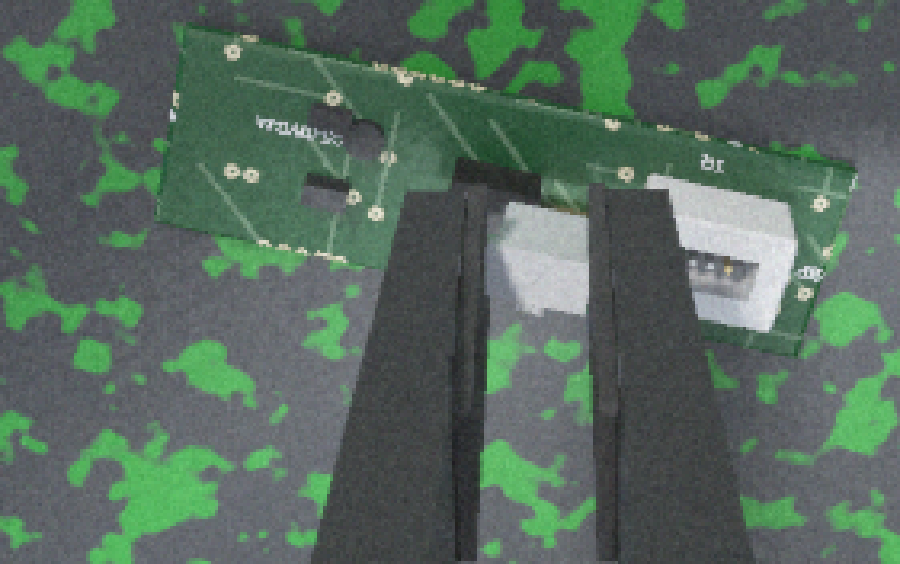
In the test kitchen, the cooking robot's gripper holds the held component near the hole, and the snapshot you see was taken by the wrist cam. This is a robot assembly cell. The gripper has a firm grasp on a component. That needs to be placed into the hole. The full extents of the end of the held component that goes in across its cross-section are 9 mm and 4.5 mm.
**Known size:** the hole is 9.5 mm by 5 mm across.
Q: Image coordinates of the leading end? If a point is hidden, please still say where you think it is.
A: (547, 229)
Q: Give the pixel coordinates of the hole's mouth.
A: (711, 274)
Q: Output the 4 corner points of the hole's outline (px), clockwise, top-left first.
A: (674, 245), (760, 263), (748, 302), (663, 284)
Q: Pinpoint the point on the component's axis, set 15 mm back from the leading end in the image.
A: (537, 269)
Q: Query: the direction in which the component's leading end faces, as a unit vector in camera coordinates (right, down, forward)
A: [0.08, -0.08, 0.99]
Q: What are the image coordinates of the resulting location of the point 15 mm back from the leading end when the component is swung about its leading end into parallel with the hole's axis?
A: (543, 309)
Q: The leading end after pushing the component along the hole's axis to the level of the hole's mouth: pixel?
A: (547, 219)
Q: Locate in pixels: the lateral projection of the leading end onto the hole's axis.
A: (713, 285)
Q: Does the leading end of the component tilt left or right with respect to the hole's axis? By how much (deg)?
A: right, 1.4 degrees
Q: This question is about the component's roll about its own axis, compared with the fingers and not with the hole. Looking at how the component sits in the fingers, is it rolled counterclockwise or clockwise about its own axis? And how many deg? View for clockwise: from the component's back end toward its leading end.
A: clockwise, 11.4 degrees
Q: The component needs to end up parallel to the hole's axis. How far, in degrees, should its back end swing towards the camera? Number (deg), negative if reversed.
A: -15.8
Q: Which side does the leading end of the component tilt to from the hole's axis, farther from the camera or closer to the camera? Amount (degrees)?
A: farther, 15.8 degrees
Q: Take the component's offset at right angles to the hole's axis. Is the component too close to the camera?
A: Yes.
